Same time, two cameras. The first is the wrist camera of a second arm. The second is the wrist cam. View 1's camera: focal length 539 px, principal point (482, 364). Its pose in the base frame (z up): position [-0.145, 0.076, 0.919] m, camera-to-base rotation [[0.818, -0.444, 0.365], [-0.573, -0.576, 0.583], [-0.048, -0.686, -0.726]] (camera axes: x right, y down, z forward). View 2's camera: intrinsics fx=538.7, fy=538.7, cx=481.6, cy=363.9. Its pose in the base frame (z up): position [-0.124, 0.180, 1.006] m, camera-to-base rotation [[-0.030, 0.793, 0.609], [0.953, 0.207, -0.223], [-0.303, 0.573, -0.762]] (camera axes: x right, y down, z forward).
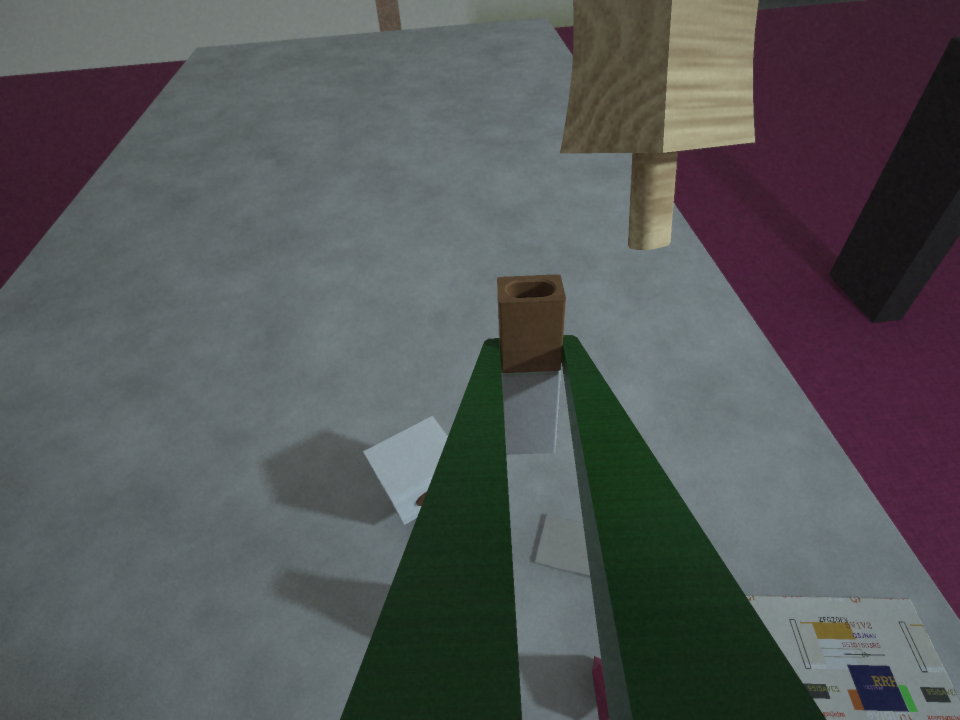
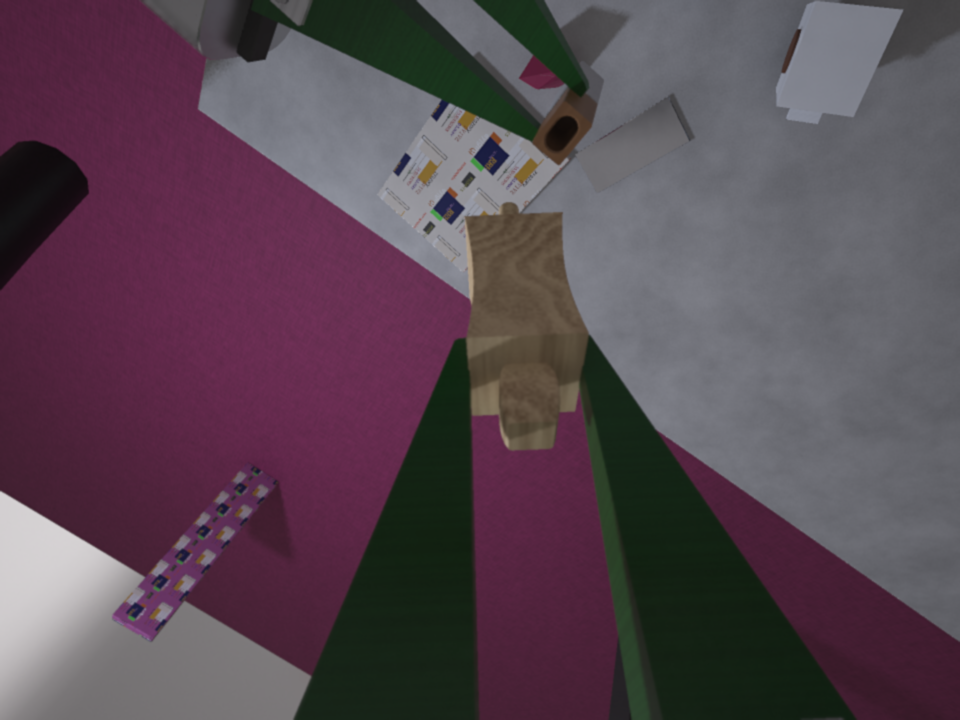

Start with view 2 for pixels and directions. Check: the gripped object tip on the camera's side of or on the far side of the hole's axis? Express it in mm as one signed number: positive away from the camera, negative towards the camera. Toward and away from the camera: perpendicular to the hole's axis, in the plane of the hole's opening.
26.4

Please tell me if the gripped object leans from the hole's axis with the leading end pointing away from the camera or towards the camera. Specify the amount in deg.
4 deg towards

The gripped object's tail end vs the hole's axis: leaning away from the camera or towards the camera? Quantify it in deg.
4 deg away

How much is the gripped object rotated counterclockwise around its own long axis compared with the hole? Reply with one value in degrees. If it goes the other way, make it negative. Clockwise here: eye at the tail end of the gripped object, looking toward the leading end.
35

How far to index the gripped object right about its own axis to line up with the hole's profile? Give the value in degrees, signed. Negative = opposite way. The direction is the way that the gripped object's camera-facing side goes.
35

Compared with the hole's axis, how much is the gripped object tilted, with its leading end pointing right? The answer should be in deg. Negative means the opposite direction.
-17

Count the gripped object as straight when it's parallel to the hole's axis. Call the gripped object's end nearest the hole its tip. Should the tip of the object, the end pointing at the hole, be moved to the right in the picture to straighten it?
Yes
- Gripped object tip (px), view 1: (649, 245)
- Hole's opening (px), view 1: (530, 288)
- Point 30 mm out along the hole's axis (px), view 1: (532, 159)
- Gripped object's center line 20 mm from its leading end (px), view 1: (655, 150)
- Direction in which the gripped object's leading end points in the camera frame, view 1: [0.06, 0.92, 0.40]
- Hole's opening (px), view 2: (561, 134)
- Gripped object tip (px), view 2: (508, 216)
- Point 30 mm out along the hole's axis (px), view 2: (547, 171)
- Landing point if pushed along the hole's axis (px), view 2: (513, 205)
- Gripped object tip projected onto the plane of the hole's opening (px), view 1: (643, 277)

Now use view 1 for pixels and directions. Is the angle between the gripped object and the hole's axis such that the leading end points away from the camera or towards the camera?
Towards

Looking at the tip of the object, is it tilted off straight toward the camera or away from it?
Toward

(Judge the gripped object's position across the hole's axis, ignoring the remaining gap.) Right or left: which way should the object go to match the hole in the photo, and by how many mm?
Left, 25.8 mm
